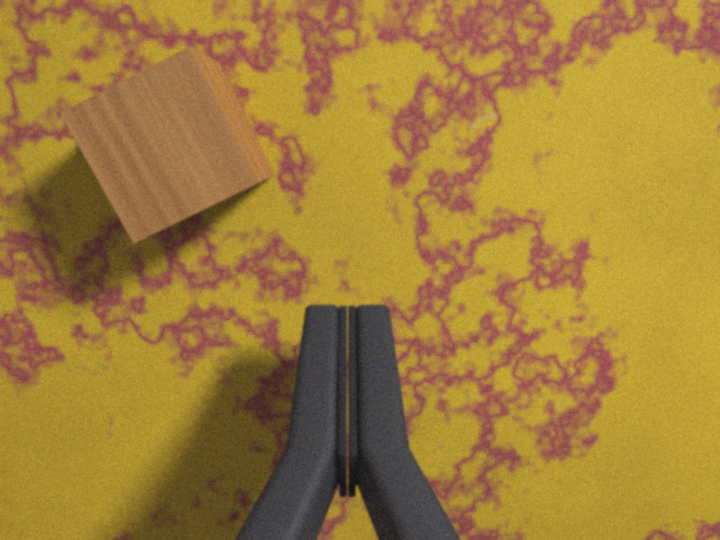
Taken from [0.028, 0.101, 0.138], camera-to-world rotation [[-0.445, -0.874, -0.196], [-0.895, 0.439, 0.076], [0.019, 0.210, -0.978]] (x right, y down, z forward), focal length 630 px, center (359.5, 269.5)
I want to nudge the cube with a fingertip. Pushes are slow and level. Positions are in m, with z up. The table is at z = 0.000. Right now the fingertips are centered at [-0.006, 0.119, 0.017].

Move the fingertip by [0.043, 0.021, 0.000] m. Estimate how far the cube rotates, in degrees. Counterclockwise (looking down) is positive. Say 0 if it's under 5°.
-26

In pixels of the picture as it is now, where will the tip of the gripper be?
[143, 183]

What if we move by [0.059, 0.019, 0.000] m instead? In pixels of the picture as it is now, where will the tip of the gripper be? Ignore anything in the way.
[111, 103]

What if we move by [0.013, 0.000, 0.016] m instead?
[314, 295]

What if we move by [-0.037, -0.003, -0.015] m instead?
[430, 440]
